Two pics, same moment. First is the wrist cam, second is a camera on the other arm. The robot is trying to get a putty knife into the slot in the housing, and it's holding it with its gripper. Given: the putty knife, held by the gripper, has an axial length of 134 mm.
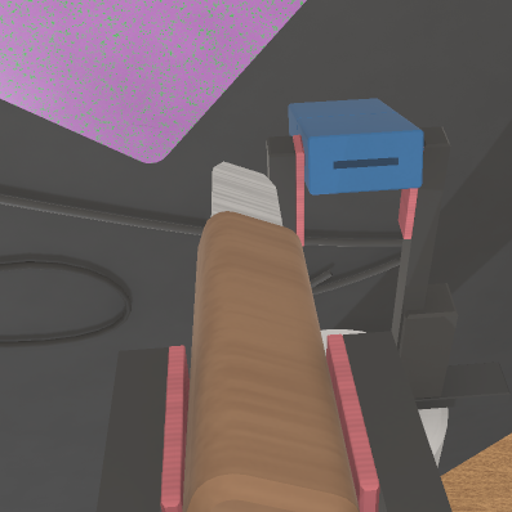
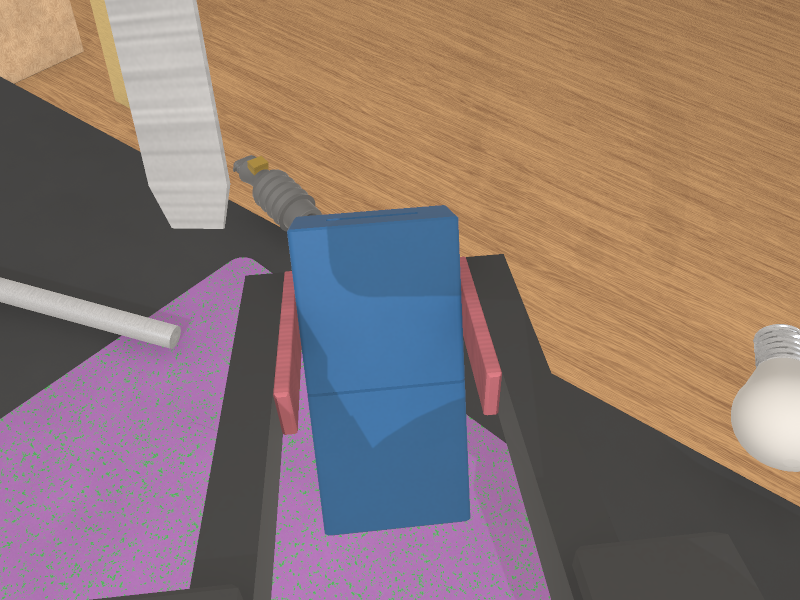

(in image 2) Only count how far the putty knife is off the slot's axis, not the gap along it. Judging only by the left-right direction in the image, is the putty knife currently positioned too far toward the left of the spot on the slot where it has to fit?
Yes

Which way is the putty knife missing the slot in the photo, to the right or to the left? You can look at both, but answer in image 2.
It's missing it to the left.

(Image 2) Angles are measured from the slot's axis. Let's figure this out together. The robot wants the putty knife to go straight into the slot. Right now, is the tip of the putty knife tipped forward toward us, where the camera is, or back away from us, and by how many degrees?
Back away from us, 6.0 degrees.

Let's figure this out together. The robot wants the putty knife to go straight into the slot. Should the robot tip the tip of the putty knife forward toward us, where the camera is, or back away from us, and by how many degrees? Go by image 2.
Forward toward us, 6.0 degrees.

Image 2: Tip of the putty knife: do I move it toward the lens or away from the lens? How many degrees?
Toward the lens, 6.0°
